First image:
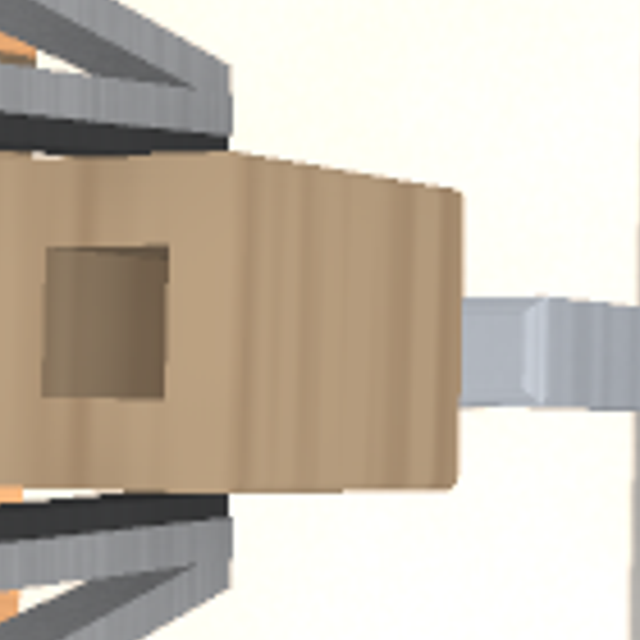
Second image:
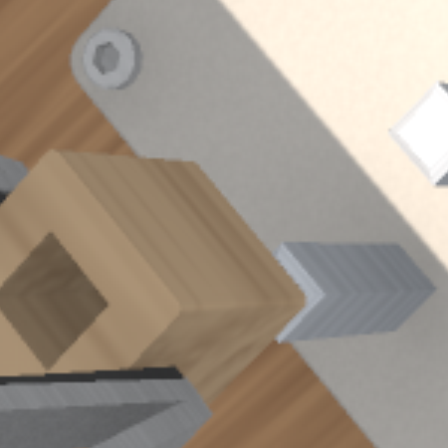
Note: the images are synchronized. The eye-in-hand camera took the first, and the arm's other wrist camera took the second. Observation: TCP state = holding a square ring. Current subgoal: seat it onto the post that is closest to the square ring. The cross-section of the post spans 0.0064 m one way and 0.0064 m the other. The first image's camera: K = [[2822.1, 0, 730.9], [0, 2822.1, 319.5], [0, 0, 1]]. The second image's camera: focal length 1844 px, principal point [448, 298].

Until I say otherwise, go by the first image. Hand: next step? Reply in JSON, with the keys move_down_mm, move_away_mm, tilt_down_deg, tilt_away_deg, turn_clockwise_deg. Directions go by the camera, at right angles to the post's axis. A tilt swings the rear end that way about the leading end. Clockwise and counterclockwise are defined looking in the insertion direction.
{"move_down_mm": 0.0, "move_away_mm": -0.3, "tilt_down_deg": 0, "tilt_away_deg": 0, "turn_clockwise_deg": 0}
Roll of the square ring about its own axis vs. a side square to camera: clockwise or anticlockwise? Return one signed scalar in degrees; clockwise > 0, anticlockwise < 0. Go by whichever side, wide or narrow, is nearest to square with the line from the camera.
-3
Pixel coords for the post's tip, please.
[489, 350]
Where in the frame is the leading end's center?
[337, 339]
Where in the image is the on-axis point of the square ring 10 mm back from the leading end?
[226, 331]
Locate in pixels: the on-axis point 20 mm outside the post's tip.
[291, 335]
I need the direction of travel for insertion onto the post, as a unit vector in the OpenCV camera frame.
[0.43, 0.05, 0.90]
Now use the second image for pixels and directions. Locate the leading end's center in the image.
[189, 294]
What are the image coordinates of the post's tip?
[275, 292]
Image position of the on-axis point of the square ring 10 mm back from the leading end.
[122, 297]
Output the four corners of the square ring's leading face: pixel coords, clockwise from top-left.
[193, 157], [312, 300], [186, 430], [74, 287]
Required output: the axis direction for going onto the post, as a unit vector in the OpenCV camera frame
[0.38, -0.02, 0.93]
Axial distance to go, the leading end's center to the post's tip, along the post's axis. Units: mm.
15 mm
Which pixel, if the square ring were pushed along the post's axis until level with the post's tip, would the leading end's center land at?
[277, 290]
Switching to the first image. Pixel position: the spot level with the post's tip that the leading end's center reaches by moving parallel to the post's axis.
[485, 350]
